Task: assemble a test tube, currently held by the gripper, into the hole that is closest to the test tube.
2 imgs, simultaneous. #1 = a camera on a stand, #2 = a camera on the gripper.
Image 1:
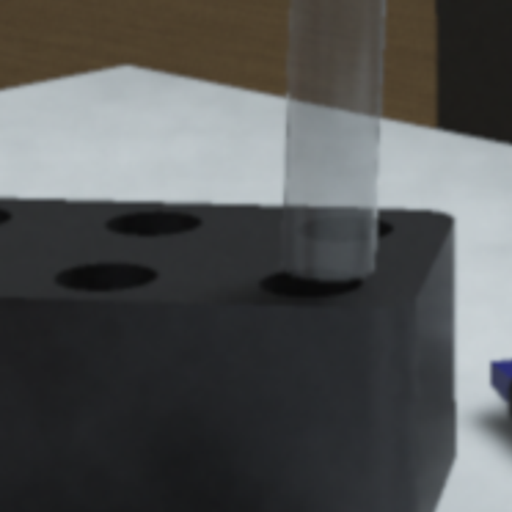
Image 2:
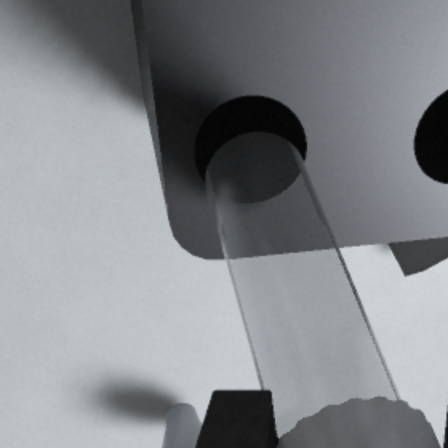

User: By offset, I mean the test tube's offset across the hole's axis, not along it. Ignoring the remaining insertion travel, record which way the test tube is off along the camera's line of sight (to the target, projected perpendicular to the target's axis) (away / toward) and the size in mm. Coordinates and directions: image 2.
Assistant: Away, 3.7 mm
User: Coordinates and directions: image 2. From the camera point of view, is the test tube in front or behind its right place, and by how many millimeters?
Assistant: Behind, 3.7 mm
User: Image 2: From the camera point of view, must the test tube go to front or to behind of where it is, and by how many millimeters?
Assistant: To front, 3.7 mm
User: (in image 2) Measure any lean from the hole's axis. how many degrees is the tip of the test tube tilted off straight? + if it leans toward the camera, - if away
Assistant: +3°
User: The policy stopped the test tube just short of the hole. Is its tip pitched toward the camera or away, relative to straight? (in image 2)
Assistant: Its tip is pitched toward the camera.
